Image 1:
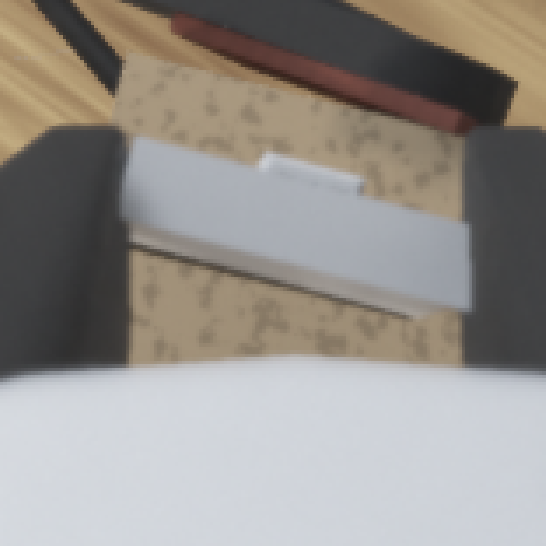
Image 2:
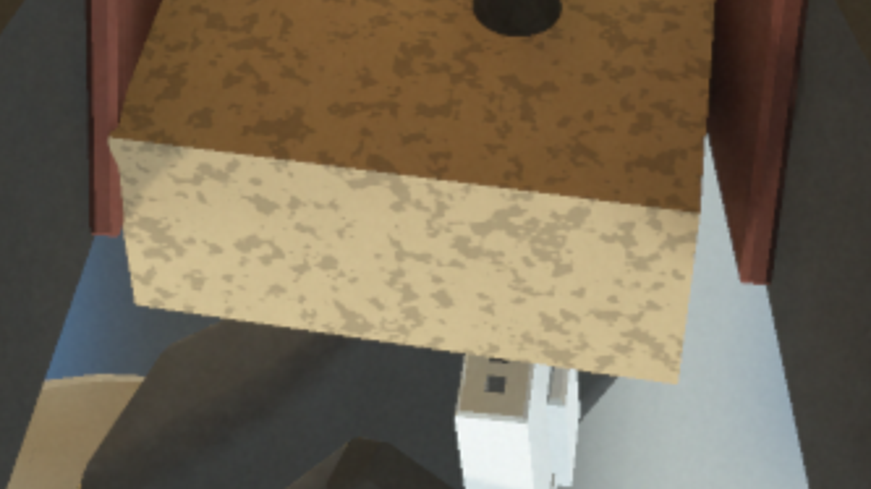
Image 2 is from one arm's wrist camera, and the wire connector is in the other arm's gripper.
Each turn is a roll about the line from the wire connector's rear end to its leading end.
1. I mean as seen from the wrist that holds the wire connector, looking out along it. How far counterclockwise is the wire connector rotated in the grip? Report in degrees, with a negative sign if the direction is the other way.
-14
